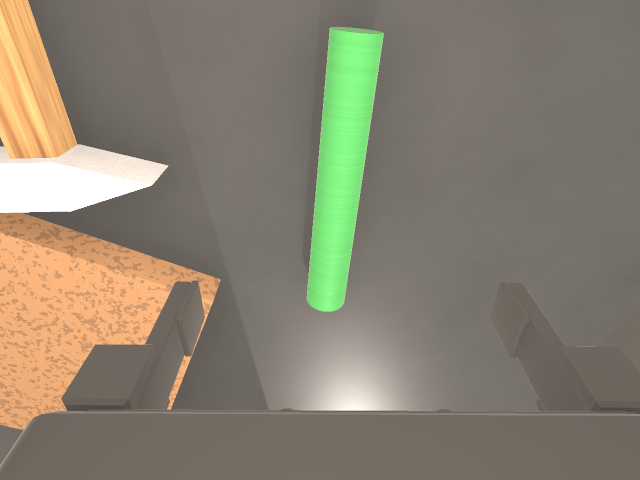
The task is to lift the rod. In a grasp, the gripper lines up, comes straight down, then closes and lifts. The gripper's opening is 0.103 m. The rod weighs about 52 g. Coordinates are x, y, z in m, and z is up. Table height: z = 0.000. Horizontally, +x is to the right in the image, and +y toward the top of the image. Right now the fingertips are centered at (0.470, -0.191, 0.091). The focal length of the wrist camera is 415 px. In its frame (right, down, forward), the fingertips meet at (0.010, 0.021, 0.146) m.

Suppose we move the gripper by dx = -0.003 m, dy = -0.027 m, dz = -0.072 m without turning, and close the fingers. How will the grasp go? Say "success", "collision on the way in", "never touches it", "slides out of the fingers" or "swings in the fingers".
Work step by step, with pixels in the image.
Open fingertips: (236, 251) and (429, 252)
Their height above the table: 0.018 m
Way in: clear.
The fingers overlap it by 0.004 m from their tips.
They meet a corner or a slope.
That's too steep for friction to hold.
Answer: slides out of the fingers
